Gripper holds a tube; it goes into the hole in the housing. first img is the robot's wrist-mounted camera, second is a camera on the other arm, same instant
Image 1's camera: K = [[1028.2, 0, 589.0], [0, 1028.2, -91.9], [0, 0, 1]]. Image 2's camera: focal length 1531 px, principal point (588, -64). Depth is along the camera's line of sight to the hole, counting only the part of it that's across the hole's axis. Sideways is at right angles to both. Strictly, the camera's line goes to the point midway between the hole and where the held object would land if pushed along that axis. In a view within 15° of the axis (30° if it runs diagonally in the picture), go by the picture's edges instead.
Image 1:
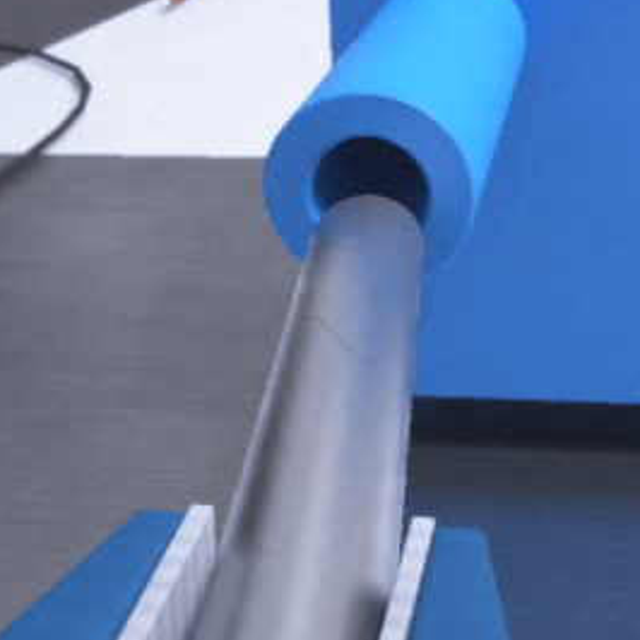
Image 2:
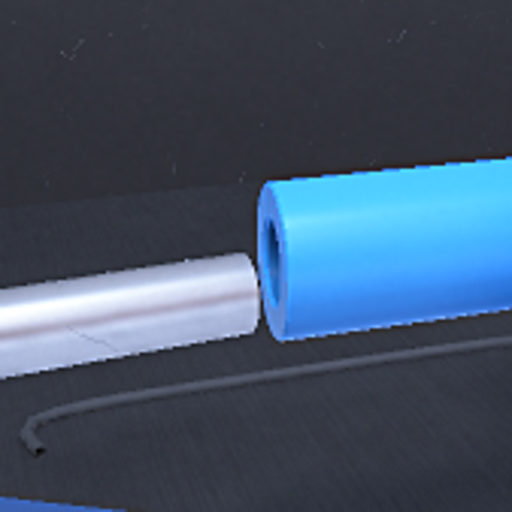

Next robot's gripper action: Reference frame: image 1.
Tilt the tube's back end 8 deg left and 5 deg farther from the camera, pivoting on its tip. Shift the tube 2.7 mm left and 3.5 mm closer to the camera. Then slide it straight in.
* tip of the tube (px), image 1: (367, 247)
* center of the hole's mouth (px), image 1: (368, 193)
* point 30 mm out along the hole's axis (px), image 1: (282, 351)
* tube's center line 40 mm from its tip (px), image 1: (317, 514)
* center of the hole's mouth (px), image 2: (271, 261)
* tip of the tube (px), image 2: (245, 292)
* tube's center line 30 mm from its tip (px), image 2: (51, 325)
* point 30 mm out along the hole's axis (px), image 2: (75, 284)
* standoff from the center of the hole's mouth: 4.3 mm
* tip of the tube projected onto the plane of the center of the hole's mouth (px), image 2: (273, 289)
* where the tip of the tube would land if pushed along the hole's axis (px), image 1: (376, 228)

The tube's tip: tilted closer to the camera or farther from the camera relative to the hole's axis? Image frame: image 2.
farther
